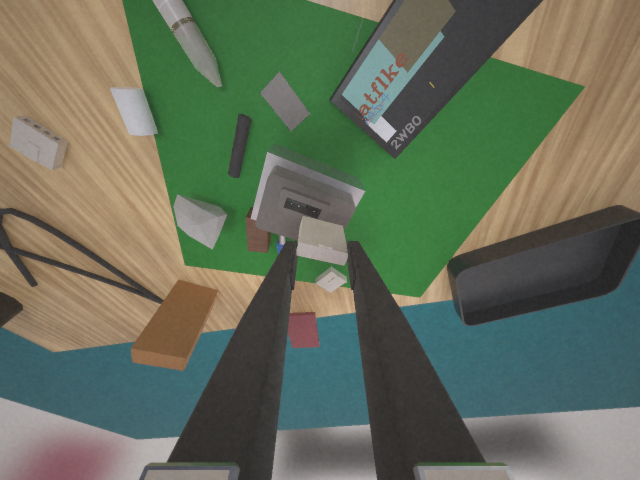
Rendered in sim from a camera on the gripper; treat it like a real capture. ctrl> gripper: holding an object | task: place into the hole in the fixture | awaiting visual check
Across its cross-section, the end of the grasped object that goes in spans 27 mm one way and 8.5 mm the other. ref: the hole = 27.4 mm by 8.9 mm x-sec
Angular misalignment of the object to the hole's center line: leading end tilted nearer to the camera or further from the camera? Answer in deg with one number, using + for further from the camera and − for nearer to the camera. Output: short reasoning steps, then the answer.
Leading end at (321, 226)
20 mm back along its center line: (322, 244)
If it were straight, that would be at (321, 245)
The difference has a component of 1.0 px nearer to the camera
At about 1.35 px/mm, that's 1.0 / 1.35 = 0.7 mm
Its back end leans asin(0.7 / 20) = 2° that way, so its leading end points further from the camera
Answer: 2
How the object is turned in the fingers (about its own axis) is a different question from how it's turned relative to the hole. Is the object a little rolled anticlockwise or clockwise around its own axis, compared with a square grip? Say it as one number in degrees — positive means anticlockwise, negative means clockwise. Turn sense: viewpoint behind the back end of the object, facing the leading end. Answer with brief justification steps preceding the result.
Across its leading end, its midline runs from (301, 221) to (340, 230)
Square in the fingers, that would run from (300, 226) to (341, 225)
So it's rolled about 17° clockwise
Answer: -17
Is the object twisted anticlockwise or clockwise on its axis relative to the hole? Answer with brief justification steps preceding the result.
Across its leading end, its midline runs from (301, 221) to (340, 230)
Matched to the hole, that would run from (301, 219) to (339, 232)
So it's rolled about 5° anticlockwise
Answer: anticlockwise
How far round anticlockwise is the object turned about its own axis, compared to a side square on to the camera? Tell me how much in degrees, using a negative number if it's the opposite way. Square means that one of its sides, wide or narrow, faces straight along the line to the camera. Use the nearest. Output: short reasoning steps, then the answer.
Across its leading end, its midline runs from (301, 221) to (340, 230)
Square to the camera, that would run from (300, 226) to (341, 225)
So it's rolled about 19° clockwise
Answer: -19
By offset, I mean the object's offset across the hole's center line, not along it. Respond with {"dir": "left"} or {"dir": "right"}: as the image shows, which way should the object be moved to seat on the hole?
{"dir": "left"}
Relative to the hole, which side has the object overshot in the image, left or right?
Right
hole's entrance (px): (302, 208)
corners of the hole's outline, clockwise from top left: (286, 197), (321, 209), (317, 219), (283, 207)
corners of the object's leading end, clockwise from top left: (302, 215), (342, 225), (338, 235), (299, 226)
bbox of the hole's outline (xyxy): [283, 197, 321, 219]
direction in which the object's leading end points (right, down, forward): [-0.02, -0.58, 0.82]
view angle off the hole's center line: 29 deg
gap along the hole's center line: 24.2 mm
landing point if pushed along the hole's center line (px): (320, 208)
